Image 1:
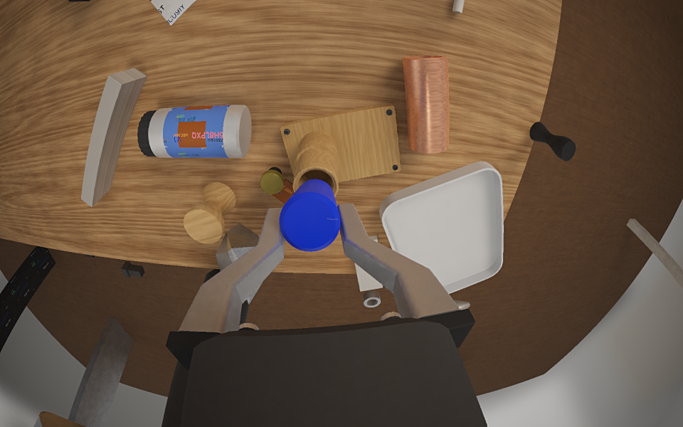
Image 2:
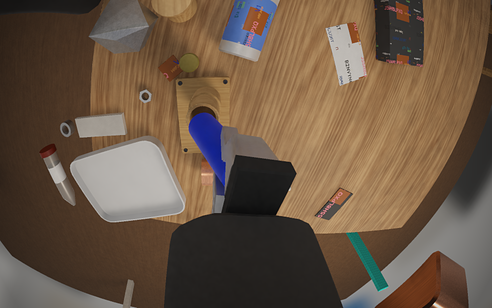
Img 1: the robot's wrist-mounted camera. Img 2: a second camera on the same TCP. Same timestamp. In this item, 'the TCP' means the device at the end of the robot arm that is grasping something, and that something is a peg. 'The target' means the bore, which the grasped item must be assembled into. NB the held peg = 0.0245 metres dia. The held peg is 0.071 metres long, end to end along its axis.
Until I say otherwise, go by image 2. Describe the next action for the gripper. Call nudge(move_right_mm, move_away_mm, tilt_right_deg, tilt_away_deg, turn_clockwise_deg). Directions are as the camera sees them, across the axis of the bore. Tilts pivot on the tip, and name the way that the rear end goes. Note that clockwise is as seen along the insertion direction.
nudge(-0.1, 0.1, -23, 0, 0)

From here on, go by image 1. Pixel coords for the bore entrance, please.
(315, 187)

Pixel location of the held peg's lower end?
(315, 197)

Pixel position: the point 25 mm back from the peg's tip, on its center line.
(313, 204)

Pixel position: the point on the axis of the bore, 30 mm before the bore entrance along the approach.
(314, 211)

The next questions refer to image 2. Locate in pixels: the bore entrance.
(202, 119)

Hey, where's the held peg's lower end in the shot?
(201, 125)

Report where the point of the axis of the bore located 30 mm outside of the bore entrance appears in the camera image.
(200, 133)

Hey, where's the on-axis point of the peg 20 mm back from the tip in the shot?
(210, 135)

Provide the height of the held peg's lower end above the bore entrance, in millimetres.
14.2

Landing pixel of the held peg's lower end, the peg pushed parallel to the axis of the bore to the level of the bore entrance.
(202, 119)

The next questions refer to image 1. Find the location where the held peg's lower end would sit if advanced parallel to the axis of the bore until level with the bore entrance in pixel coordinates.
(315, 187)

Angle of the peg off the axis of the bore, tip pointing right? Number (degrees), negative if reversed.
1.4

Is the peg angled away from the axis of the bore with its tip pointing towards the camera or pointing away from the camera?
away
